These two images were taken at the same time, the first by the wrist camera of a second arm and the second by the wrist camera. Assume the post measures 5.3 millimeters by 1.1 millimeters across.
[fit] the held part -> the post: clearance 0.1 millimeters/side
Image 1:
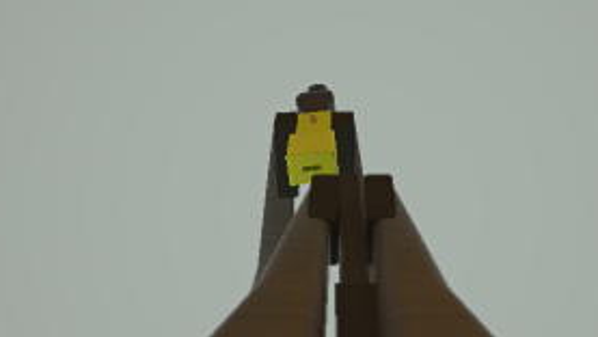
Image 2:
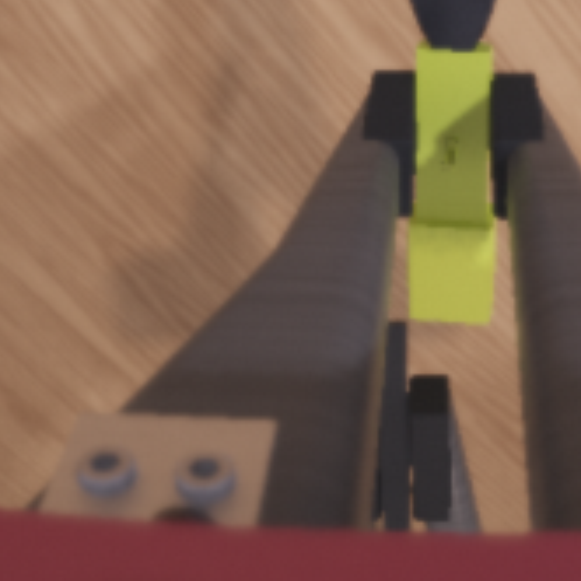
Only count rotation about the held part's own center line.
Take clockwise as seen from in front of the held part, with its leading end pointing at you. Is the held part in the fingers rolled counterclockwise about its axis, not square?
yes
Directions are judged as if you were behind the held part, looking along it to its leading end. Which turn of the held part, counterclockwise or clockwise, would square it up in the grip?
counterclockwise
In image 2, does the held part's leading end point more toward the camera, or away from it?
away
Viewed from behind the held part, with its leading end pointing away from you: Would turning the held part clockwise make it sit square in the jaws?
no
